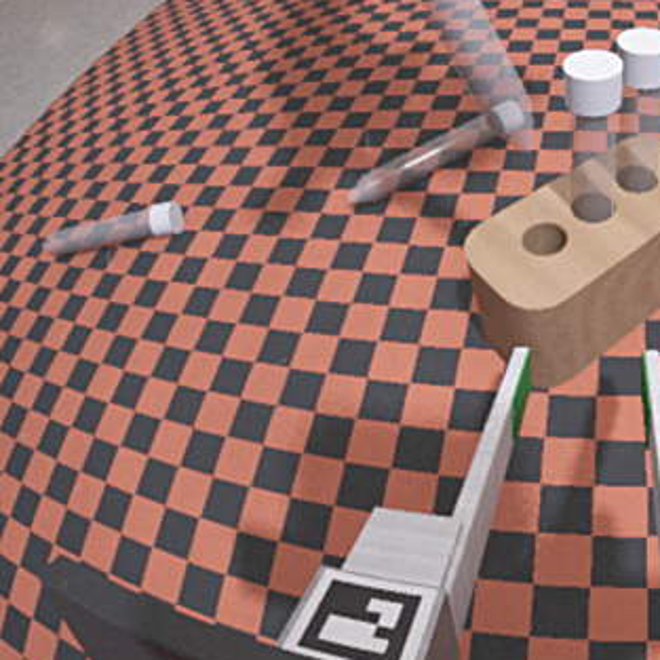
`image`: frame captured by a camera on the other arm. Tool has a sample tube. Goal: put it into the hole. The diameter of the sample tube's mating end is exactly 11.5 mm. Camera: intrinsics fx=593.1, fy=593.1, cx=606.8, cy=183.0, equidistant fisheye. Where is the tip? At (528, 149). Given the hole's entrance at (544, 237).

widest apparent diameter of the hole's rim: 46 px
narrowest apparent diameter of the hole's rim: 33 px
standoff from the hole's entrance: 29 mm
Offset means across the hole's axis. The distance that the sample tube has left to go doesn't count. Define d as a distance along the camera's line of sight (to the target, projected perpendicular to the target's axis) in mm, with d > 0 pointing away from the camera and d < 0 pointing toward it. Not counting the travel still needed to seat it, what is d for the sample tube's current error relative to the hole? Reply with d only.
2
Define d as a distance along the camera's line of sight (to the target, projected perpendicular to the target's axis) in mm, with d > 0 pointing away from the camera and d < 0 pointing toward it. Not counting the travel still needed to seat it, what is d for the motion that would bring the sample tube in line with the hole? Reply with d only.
-2
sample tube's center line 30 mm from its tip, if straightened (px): (518, 38)
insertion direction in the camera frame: [-0.01, 0.75, 0.66]
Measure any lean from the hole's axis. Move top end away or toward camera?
toward
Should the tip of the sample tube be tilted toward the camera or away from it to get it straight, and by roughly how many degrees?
Away from the camera, 12.8°
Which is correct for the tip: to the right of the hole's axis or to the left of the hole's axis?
left
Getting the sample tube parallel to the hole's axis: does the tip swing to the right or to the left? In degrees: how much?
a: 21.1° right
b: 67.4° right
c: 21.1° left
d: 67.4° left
c
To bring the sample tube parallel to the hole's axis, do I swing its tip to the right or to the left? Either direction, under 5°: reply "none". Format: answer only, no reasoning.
left
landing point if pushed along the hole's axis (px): (536, 234)
